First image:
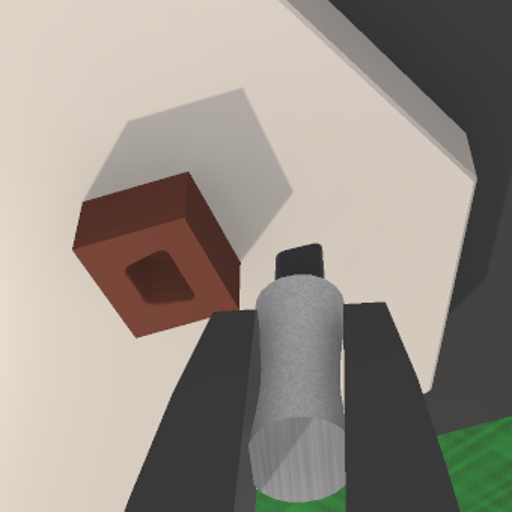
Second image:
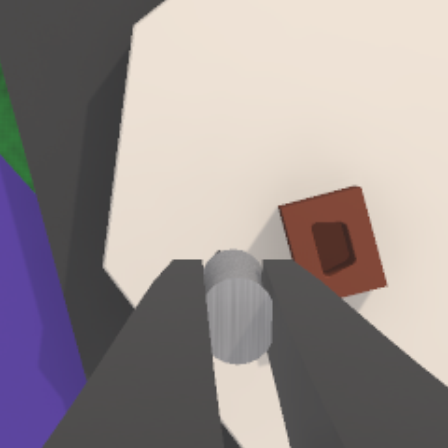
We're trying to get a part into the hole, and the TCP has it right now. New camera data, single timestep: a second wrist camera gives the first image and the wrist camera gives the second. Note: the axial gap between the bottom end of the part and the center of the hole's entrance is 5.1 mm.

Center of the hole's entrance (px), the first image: (158, 281)
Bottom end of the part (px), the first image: (300, 271)
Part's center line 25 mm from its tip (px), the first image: (300, 429)
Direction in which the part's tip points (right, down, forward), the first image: [-0.09, -0.50, 0.86]
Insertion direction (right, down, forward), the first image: [-0.11, -0.59, 0.80]
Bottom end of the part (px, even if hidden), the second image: (231, 276)
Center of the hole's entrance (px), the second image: (334, 247)
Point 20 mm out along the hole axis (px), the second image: (350, 258)
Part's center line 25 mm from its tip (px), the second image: (236, 314)
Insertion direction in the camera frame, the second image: [0.04, -0.02, 1.00]
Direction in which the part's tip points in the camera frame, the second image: [0.02, -0.13, 0.99]
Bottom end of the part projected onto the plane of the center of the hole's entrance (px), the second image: (230, 272)
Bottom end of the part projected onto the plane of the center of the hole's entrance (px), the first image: (299, 242)
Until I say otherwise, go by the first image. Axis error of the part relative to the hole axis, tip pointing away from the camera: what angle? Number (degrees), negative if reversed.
6
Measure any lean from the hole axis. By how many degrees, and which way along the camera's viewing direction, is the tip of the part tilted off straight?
6° away from the camera
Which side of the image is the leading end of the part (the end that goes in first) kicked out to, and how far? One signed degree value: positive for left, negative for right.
-2°
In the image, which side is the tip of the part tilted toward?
Right
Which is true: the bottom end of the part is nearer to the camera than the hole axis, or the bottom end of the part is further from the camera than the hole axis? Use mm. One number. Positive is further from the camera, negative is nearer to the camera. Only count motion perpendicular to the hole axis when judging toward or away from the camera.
-8
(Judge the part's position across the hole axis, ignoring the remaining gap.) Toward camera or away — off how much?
8 mm toward the camera.
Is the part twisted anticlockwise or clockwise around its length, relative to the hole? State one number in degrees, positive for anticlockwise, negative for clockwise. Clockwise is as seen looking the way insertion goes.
-15
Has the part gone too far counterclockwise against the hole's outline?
No
